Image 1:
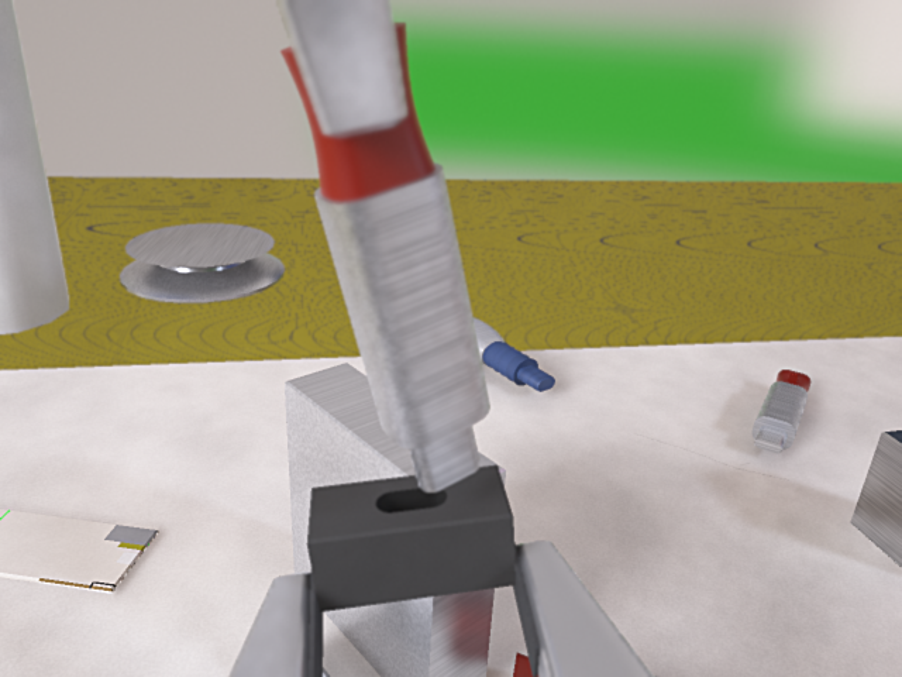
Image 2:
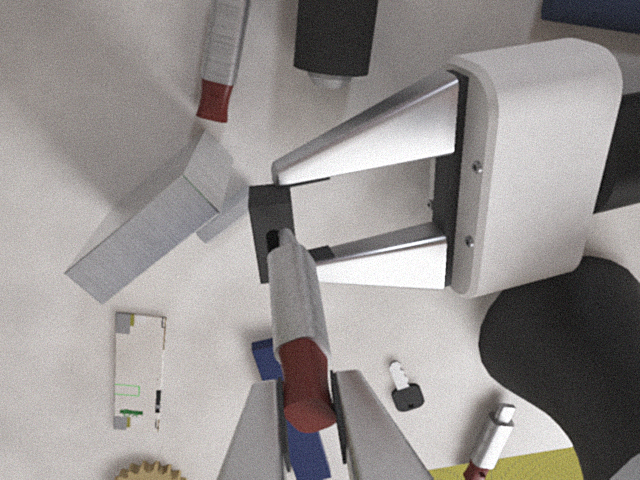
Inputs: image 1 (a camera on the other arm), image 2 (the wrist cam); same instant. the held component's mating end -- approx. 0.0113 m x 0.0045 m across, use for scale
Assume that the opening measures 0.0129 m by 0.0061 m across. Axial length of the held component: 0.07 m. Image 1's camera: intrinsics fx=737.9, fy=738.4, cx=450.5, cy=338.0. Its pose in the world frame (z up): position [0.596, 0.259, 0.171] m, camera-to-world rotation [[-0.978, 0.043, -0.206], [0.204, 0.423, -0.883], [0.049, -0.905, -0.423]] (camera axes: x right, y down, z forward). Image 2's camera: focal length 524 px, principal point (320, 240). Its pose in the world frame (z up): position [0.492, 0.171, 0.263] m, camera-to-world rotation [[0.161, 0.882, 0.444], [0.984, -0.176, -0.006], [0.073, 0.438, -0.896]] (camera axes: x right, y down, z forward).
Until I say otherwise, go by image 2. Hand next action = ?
Swing the held component's back end 2.3° to the left and 7.5° toward the viewer, pivoting on its tip. Turn it 21.6° clockwise, as seen from its back end. Shift the held component 5.2 mm to the left and 7.3 mm away from the viewer. Then slide it straight in.
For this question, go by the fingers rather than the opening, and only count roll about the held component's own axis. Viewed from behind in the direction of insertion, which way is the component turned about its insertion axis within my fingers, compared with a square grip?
Anticlockwise
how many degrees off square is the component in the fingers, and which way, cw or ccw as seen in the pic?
21.6° ccw
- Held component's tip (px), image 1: (450, 475)
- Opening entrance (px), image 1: (411, 499)
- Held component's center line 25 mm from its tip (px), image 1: (419, 347)
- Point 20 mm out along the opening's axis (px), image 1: (401, 403)
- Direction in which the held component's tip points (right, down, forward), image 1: [0.19, 0.86, 0.47]
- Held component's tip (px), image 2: (289, 239)
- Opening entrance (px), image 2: (275, 244)
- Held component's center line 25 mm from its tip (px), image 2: (295, 289)
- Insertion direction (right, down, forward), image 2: [-0.08, -0.54, 0.84]
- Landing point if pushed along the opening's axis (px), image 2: (288, 226)
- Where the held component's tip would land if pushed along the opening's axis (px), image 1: (453, 515)
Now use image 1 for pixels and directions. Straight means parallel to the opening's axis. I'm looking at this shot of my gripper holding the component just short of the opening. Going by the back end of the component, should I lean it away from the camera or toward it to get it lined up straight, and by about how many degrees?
Away from the camera, 2.1°
